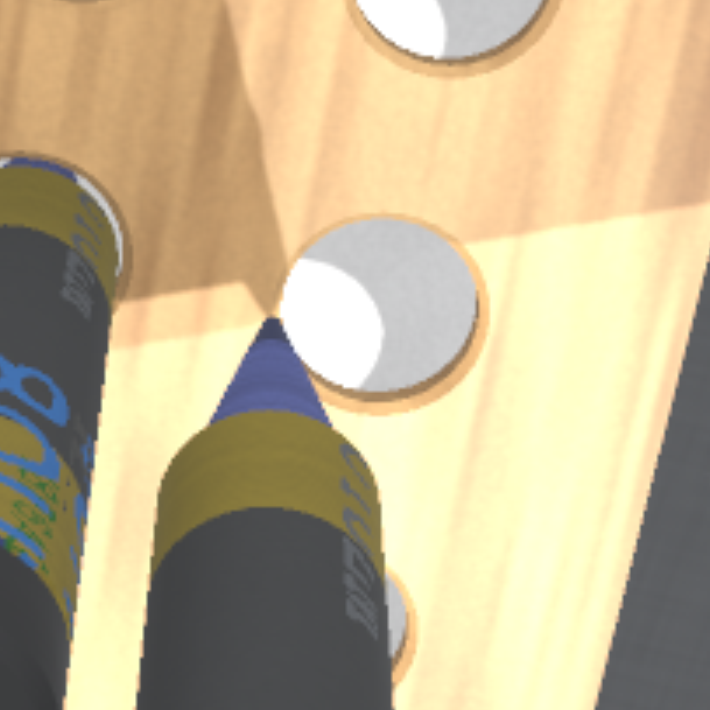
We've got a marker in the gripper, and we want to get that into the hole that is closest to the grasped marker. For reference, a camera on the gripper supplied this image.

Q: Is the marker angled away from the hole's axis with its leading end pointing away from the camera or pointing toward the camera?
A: toward
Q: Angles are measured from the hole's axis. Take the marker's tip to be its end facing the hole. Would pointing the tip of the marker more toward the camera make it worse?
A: Yes
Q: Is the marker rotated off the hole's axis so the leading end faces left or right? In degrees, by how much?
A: 1 degree right
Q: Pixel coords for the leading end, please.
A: x=272, y=325
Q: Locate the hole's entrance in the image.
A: x=380, y=315
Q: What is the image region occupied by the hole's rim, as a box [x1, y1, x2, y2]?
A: [282, 222, 479, 406]
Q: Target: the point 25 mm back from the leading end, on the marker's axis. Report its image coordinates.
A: x=269, y=472
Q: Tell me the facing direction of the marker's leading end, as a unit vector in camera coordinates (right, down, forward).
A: [0.01, -0.35, 0.94]
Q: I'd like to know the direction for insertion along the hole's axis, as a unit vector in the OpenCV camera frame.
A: [-0.02, -0.31, 0.95]
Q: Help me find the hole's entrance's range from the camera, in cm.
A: 20.3 cm
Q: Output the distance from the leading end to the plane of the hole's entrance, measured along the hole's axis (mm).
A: 2
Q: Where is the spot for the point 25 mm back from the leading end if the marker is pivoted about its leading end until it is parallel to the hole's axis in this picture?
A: x=277, y=459
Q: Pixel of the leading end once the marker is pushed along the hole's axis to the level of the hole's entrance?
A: x=271, y=317
